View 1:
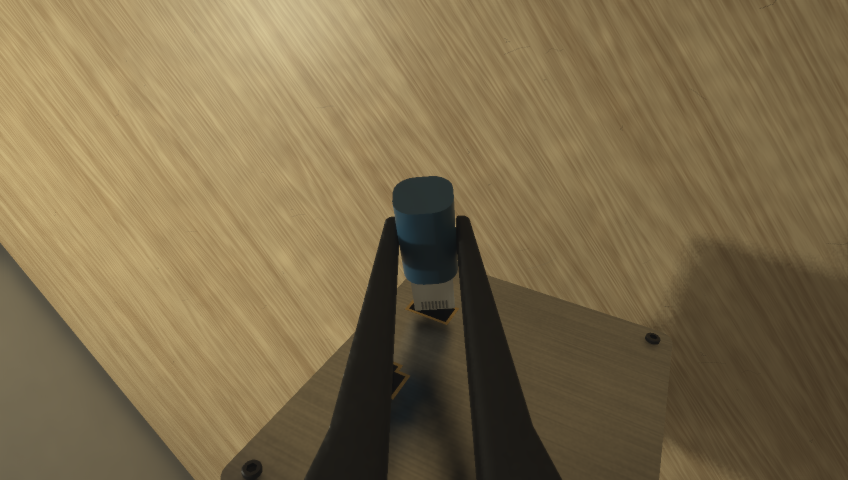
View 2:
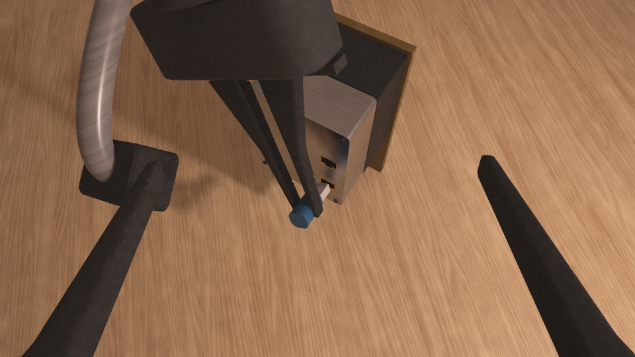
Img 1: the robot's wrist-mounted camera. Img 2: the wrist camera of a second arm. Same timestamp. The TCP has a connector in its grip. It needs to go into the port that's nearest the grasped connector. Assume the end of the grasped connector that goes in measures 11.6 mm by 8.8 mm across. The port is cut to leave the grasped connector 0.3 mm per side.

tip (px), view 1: (434, 301)
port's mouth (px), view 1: (432, 308)
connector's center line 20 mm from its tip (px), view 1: (429, 253)
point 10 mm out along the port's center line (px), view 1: (434, 281)
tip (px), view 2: (323, 186)
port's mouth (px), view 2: (327, 183)
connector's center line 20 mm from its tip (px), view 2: (311, 202)
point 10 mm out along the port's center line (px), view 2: (321, 193)
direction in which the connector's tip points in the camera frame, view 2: [0.46, -0.61, 0.64]
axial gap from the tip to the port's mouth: 4.7 mm
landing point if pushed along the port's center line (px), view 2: (326, 181)
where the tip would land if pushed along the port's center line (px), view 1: (433, 313)
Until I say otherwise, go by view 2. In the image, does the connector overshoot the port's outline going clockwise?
No.
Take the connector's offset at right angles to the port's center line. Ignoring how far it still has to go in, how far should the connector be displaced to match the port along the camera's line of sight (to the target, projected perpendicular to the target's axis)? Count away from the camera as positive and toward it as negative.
+1.4 mm
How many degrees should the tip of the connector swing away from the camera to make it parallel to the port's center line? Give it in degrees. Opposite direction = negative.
-15
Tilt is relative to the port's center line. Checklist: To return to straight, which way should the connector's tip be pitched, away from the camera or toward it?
The tip should be pitched 15° toward the camera.
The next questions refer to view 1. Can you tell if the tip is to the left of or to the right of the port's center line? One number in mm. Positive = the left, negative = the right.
-0.5
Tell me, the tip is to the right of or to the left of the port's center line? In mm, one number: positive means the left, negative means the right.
-0.5
